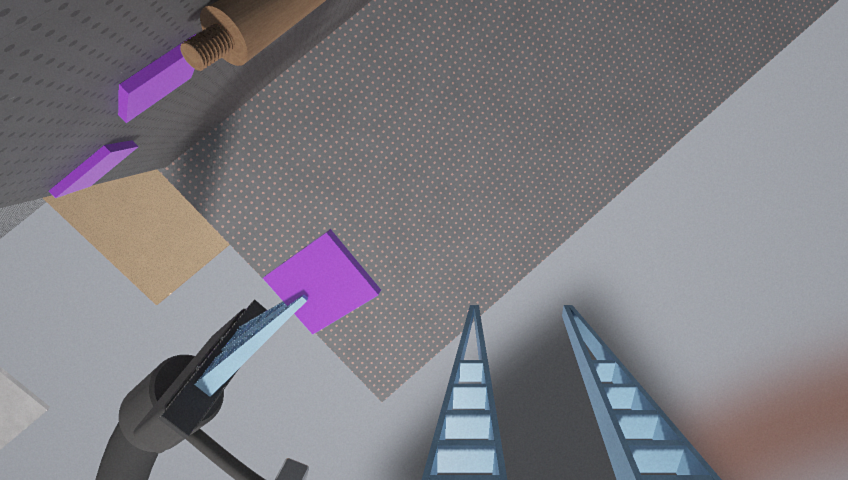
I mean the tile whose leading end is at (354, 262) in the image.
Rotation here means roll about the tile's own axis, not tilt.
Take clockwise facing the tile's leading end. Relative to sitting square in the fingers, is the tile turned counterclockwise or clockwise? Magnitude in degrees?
Clockwise, 5°

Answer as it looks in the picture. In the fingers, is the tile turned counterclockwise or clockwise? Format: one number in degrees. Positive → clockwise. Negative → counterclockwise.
5

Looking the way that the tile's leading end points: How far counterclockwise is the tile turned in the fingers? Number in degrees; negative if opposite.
5

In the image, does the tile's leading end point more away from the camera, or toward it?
Toward
